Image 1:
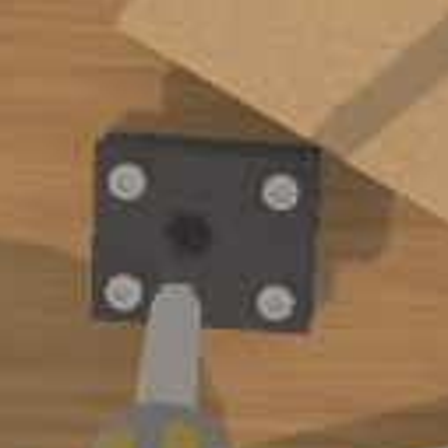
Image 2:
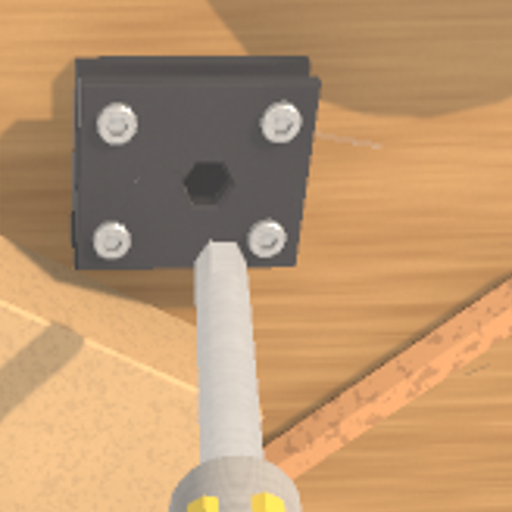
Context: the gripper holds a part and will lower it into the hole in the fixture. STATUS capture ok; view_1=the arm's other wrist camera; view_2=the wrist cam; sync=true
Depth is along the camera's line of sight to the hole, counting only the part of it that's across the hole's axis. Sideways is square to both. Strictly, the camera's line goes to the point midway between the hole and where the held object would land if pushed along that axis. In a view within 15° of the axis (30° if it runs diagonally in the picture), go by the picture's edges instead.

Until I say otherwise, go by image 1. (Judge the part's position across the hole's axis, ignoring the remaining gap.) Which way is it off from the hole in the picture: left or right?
Right

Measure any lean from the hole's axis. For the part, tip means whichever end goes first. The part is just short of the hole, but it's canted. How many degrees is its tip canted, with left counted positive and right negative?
+6.2°

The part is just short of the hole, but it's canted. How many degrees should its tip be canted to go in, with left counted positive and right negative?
-6.2°

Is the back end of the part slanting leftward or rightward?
It slants rightward.

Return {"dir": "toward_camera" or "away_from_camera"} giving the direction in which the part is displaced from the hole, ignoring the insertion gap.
{"dir": "away_from_camera"}
